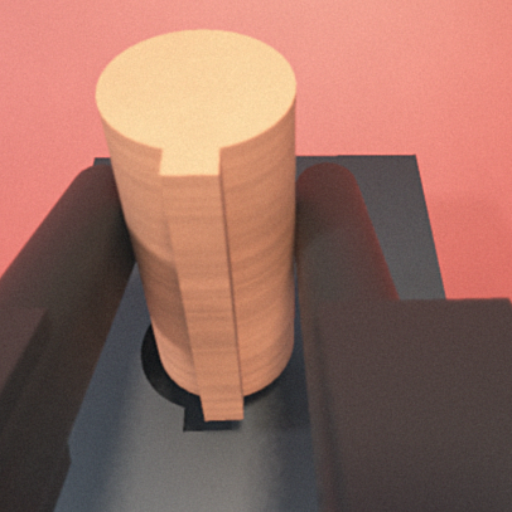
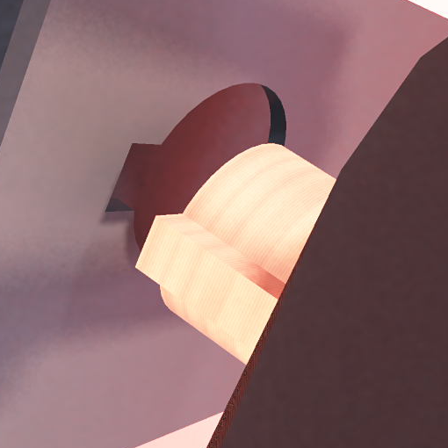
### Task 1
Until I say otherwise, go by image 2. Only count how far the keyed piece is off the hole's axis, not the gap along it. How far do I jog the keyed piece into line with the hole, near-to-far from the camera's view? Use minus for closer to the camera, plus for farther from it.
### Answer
+1.6 mm

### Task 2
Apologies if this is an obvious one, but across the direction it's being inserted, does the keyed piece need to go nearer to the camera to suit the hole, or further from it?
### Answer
further

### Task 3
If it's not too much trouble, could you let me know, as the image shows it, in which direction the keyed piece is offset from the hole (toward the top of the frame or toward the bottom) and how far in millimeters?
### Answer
Toward the bottom of the frame, 5.1 mm

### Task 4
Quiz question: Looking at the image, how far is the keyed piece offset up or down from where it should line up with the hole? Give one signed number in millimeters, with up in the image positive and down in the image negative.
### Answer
-5.1 mm

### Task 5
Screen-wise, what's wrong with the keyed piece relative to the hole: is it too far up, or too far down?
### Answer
It's too far down on the screen.
